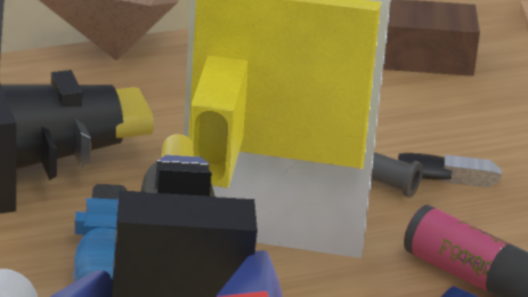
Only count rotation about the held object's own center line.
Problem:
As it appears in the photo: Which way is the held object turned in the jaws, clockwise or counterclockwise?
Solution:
clockwise
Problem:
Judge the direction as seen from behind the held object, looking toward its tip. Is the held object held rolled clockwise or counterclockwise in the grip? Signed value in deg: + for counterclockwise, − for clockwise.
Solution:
-26.8
